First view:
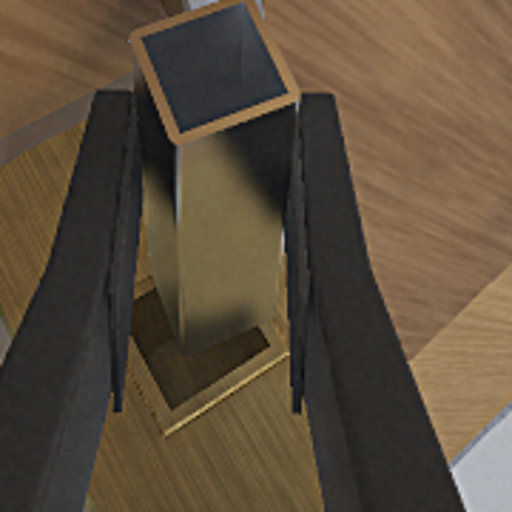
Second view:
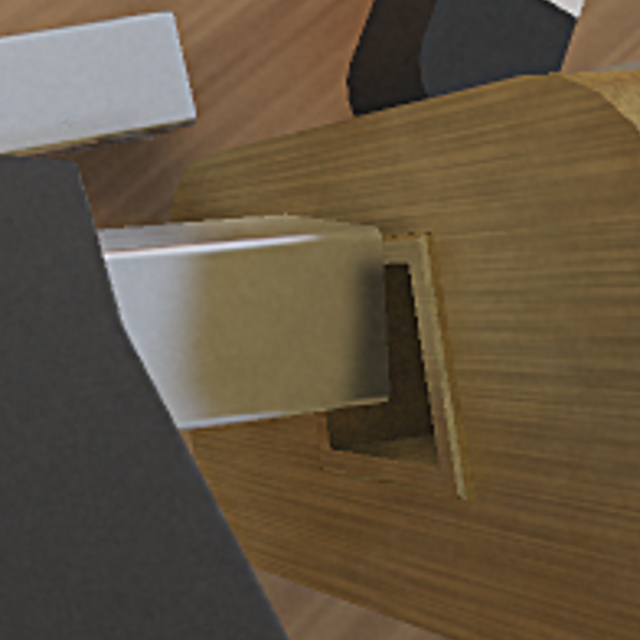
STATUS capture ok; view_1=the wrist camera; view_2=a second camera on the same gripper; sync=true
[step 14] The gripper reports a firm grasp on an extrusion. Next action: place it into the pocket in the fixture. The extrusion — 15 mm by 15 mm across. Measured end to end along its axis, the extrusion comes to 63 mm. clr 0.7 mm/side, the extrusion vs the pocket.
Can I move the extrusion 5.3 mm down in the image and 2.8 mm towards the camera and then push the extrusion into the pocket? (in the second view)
No. Swing the extrusion's rear end 5 degrees away from the camera, pivoting on its tip. Twist it 9 degrees counterclockwise, as seen from its rear end. Then make that move, and push it straight in.

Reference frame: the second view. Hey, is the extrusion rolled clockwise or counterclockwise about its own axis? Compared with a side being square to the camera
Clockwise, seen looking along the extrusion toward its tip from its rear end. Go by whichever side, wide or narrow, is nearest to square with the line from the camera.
clockwise

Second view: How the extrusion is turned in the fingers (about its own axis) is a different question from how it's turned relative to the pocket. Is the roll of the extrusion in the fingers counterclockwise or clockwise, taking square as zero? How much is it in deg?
23 degrees counterclockwise
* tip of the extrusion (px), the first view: (211, 288)
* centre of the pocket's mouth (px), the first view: (193, 328)
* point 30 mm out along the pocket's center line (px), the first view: (181, 226)
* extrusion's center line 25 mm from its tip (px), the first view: (212, 215)
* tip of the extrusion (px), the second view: (331, 303)
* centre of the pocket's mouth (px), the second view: (367, 360)
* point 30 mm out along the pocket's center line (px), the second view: (46, 400)
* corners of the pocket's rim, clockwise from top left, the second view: (304, 268), (408, 262), (440, 468), (329, 449)
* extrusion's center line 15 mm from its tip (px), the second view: (186, 319)
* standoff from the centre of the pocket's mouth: 0.8 mm
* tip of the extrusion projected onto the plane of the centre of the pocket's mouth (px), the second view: (339, 302)
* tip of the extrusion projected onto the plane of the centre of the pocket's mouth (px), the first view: (212, 291)
